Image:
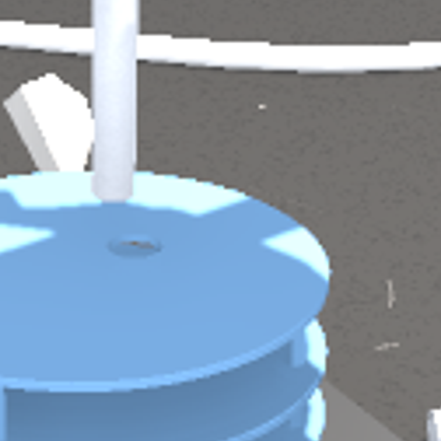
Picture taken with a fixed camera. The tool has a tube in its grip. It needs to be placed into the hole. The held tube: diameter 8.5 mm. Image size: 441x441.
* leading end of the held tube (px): [113, 193]
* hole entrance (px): [134, 245]
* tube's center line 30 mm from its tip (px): [115, 46]
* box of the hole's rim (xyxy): [107, 234, 161, 257]
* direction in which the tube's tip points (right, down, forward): [0.00, 0.85, 0.52]
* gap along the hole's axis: 7.8 mm
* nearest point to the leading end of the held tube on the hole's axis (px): [134, 208]
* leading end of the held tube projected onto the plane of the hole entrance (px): [113, 229]

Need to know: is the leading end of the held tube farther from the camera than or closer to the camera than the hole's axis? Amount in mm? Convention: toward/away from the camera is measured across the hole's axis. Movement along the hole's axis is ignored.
farther, 7.5 mm
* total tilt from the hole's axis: 1.4°
